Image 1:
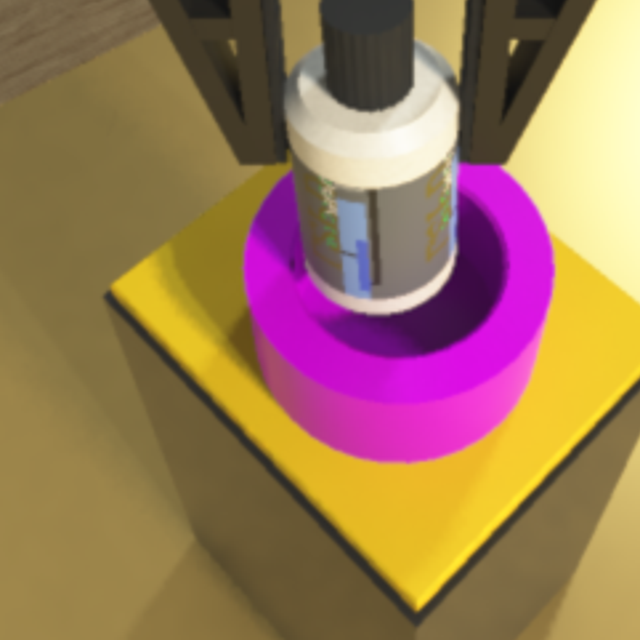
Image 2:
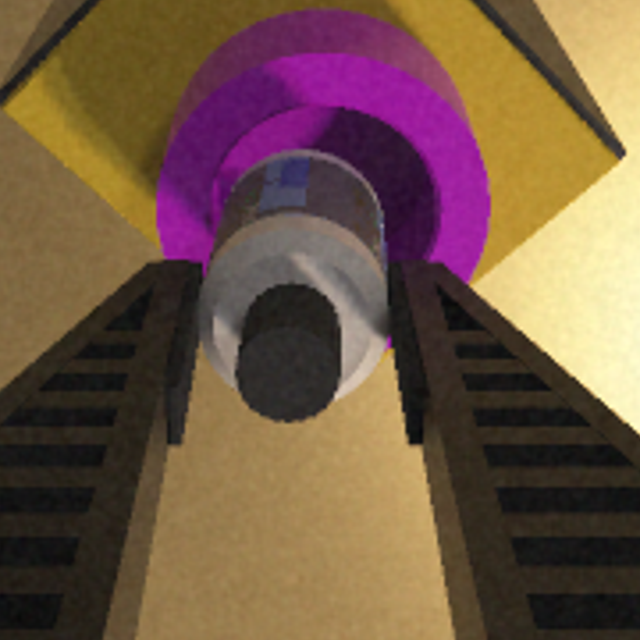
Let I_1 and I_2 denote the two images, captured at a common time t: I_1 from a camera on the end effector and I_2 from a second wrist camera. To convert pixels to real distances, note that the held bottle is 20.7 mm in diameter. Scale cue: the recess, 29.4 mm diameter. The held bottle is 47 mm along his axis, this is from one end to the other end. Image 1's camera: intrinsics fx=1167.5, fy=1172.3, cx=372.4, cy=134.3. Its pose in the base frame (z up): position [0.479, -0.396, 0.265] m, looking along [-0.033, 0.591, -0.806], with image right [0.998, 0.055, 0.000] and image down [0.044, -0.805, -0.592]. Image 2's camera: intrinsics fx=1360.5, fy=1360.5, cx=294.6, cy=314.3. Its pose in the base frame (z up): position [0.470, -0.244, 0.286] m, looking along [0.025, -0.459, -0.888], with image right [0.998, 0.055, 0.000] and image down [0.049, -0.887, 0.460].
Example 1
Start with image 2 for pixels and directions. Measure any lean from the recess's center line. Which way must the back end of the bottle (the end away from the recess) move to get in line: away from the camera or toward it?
Away from the camera

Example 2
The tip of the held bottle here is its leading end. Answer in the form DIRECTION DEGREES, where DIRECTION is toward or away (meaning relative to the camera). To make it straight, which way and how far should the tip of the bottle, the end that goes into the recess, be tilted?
toward 5

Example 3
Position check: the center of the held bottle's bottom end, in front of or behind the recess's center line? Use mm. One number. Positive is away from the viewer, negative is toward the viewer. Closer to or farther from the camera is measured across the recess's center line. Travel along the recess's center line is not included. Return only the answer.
1

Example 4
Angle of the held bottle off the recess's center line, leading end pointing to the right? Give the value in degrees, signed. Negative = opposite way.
2

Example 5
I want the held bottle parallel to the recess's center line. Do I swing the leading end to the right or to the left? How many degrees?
2 degrees left
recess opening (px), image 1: [399, 257]
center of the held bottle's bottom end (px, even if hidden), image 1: [379, 258]
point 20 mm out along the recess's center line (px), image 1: [401, 176]
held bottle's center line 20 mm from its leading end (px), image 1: [374, 164]
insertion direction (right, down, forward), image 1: [0.00, 0.59, 0.81]
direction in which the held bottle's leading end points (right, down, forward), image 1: [0.04, 0.66, 0.75]
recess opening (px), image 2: [323, 215]
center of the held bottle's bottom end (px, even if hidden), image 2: [302, 223]
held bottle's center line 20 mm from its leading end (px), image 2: [297, 277]
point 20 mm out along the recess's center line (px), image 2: [326, 283]
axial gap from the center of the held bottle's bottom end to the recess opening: 1 mm
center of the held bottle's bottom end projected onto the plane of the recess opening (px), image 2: [302, 220]
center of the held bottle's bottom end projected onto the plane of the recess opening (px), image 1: [379, 261]
